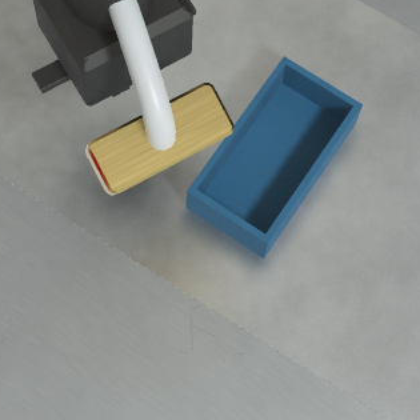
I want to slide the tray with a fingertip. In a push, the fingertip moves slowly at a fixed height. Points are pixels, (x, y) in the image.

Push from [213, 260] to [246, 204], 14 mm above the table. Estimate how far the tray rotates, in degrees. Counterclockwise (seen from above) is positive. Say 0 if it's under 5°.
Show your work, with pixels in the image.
In the image, it goes mostly up.
The center of mass is at [273, 158].
The push's line passes through the center of mass.
Pushing up, through the center of mass, slides it with almost no turn.
Answer: 0
